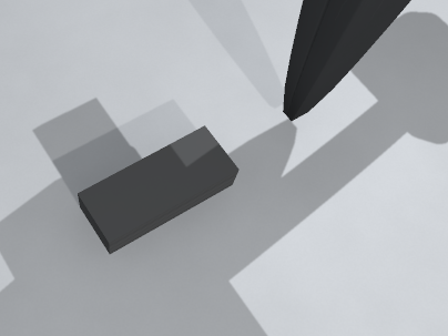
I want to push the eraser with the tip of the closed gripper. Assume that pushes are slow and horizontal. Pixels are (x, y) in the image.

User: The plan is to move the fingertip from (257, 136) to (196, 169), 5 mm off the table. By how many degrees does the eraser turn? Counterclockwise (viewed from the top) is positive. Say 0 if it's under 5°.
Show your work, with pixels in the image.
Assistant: In the image, it goes mostly left.
The center of mass is at (158, 189).
The push's line passes through the center of mass.
Pushing left, through the center of mass, slides it with almost no turn.
Answer: 0
